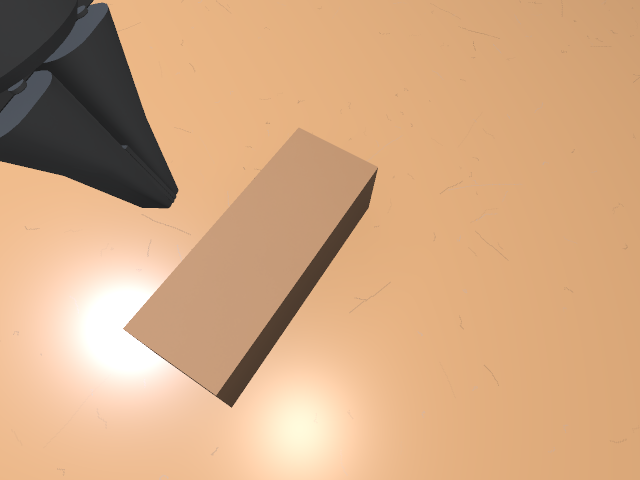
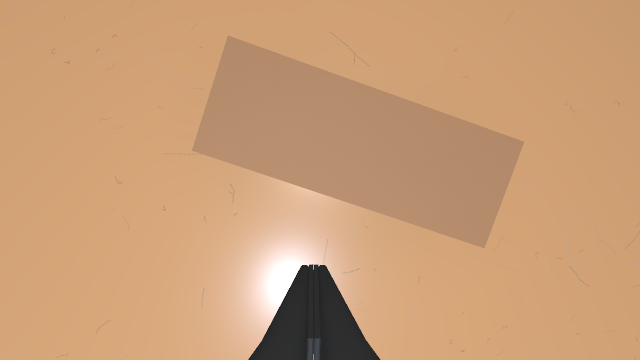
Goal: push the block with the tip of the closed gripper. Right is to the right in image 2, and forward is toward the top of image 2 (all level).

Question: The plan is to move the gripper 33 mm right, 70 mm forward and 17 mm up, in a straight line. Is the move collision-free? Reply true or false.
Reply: false
